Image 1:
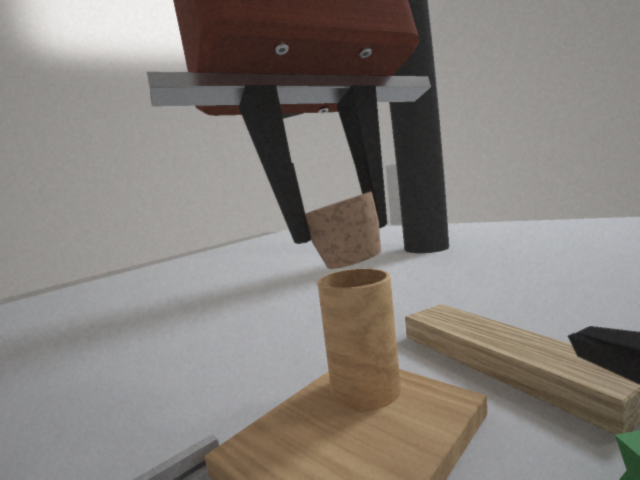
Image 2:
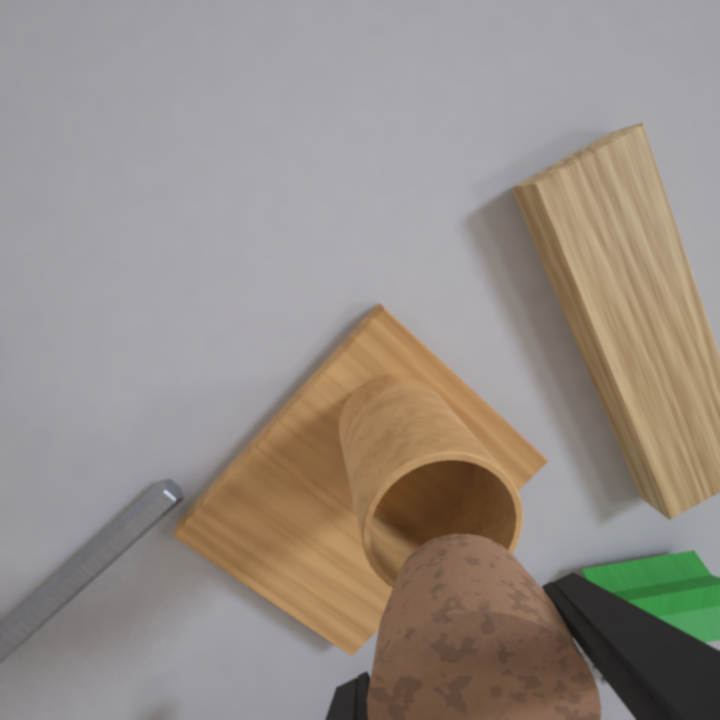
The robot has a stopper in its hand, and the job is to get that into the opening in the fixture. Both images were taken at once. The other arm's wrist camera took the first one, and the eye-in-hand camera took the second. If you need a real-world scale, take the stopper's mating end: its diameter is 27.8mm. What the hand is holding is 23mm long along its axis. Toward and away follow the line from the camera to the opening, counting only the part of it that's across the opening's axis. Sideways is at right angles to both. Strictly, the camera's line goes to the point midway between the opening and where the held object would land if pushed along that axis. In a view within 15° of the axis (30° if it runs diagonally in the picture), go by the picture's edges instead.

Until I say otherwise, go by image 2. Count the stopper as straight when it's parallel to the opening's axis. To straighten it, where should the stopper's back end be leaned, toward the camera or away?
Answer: It should be leaned away from the camera.
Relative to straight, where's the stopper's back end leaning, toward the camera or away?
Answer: It's leaning toward the camera.
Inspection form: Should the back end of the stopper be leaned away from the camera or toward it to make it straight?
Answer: The back end should be leaned 7° away from the camera.
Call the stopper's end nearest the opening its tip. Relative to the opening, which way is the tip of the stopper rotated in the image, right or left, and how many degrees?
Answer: Right, 10 degrees
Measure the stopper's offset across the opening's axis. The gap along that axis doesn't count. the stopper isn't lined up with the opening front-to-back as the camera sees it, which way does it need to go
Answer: forward, toward the camera
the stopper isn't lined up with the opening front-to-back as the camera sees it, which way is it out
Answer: back, away from the camera
